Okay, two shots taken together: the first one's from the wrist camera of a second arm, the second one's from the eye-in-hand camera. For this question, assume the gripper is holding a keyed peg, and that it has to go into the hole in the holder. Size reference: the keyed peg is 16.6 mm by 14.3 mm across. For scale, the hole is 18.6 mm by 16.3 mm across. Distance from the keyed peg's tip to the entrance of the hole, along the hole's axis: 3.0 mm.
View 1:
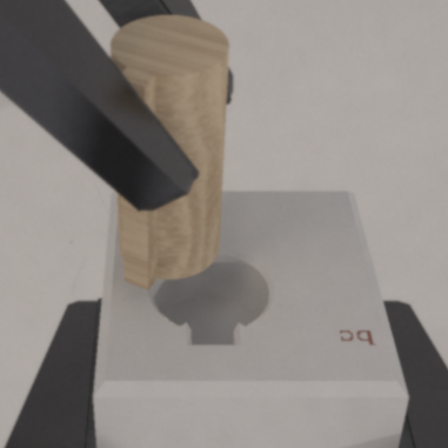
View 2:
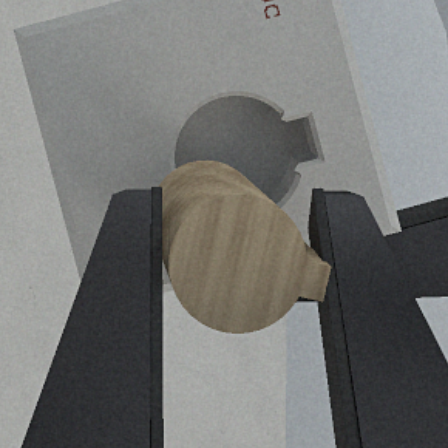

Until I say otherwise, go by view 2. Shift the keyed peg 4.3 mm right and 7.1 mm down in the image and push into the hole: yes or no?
No. That move goes the wrong way. Swing the keyed peg's tail end 3° left, pivoting on its leading end. Twist it 28° counterclockwise, as seen from its tail end. Move the keyed peg 4.3 mm right and 7.1 mm up in the image. Then slide it straight in.
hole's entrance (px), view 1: [210, 287]
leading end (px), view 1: [169, 243]
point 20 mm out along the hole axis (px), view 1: [214, 169]
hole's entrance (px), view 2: [236, 157]
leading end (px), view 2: [205, 215]
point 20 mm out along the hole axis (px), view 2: [249, 179]
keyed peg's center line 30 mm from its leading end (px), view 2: [234, 259]
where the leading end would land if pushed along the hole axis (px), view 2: [204, 211]
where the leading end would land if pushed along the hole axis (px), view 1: [169, 259]

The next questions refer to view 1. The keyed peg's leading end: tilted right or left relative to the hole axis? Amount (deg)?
0°

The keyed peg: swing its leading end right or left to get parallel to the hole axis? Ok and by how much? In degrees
0°
